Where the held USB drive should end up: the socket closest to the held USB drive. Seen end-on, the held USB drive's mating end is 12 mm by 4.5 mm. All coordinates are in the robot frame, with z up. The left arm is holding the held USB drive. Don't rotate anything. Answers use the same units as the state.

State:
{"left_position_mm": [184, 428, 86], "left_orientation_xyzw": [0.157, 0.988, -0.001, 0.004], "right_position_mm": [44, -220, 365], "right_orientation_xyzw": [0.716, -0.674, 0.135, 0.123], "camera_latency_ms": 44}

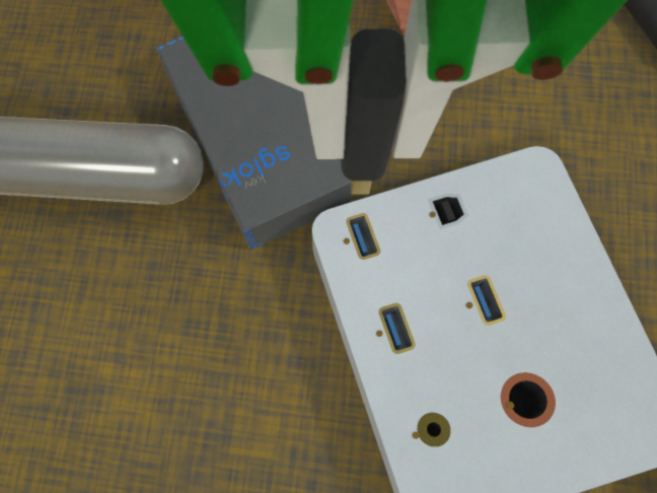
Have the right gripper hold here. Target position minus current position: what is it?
[0, 0, 0]

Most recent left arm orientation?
[0.157, 0.988, -0.001, 0.004]
